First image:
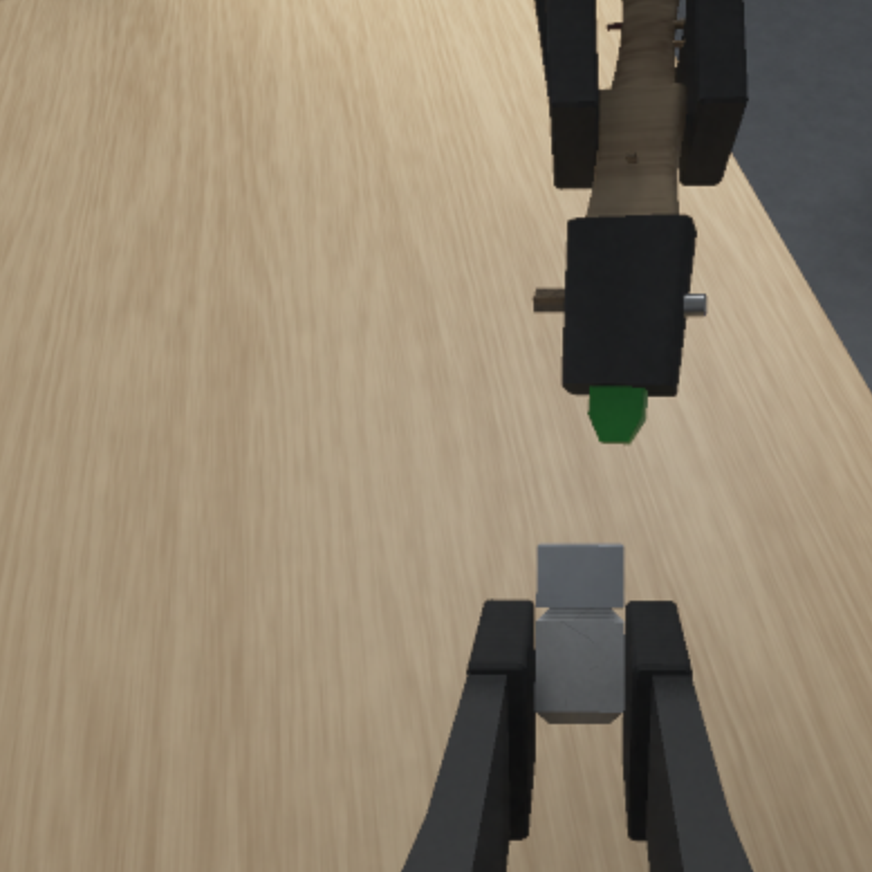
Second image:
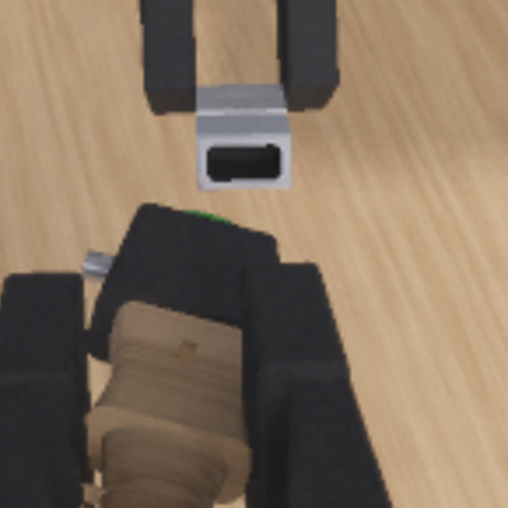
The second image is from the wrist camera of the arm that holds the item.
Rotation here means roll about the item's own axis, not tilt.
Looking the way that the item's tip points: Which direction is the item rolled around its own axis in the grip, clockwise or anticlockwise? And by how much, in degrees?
16° clockwise
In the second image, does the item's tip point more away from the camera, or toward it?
Away
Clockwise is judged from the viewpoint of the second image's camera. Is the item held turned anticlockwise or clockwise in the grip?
Clockwise
